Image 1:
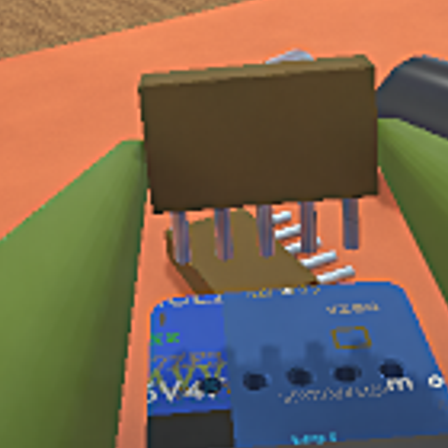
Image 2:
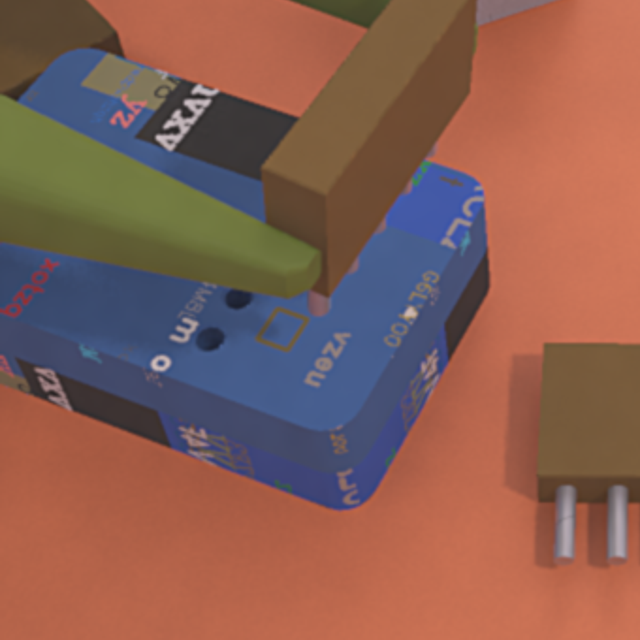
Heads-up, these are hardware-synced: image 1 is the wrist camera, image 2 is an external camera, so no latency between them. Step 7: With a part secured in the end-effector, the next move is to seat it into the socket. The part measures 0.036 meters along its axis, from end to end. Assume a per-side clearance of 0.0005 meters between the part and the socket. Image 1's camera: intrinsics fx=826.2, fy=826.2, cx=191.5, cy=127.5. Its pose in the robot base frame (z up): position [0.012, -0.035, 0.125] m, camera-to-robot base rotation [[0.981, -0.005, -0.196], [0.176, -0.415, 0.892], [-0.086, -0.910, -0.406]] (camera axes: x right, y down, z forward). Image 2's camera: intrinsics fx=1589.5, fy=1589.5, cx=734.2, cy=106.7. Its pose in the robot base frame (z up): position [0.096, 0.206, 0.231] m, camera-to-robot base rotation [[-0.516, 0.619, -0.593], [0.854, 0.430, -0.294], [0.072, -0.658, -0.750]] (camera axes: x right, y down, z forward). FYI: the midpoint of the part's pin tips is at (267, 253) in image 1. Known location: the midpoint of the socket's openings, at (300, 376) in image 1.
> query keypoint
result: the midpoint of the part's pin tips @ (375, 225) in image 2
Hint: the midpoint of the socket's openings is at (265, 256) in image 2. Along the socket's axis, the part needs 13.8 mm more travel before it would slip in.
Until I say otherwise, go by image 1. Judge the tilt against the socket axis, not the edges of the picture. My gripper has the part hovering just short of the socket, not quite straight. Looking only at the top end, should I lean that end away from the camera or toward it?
Toward the camera.
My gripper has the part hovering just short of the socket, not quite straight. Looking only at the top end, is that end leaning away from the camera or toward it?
Away from the camera.
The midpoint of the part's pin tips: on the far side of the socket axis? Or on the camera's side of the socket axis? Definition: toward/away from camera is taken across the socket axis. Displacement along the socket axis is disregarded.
far side
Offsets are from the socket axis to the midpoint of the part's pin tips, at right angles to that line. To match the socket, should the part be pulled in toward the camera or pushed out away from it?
Pulled in
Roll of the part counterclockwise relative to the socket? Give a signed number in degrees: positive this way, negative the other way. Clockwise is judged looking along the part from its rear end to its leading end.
-1
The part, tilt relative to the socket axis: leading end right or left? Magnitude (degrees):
right, 1 deg
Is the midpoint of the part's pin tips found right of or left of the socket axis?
left
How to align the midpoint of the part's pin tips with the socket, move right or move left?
right
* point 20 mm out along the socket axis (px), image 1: (297, 281)
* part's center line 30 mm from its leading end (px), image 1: (256, 102)
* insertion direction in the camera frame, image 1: [0.09, 0.91, 0.41]
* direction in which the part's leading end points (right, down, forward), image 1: [0.09, 0.95, 0.30]
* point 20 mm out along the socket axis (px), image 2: (245, 176)
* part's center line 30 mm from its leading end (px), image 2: (376, 98)
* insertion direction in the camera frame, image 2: [-0.07, 0.66, 0.75]
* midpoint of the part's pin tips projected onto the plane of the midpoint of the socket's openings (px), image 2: (383, 278)
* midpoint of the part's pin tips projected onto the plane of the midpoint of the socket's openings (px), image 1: (270, 312)
